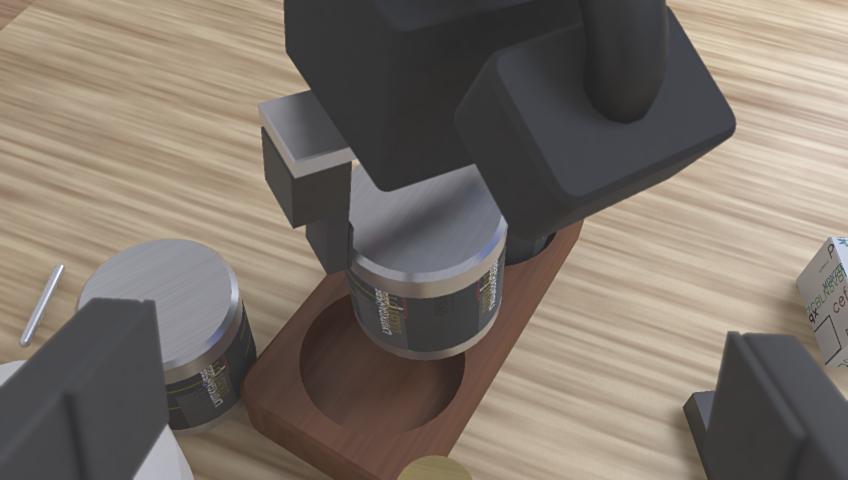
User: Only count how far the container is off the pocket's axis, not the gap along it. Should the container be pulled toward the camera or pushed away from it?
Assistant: pulled
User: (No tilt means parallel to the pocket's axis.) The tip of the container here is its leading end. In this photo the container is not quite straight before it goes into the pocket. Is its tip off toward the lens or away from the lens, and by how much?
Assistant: Away from the lens, 2°
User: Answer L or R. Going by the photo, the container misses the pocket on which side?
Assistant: R
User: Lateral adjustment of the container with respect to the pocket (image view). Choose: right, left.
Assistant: Left
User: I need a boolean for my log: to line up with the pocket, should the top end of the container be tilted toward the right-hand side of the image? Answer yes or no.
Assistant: yes
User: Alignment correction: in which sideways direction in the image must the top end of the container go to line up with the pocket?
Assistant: Right
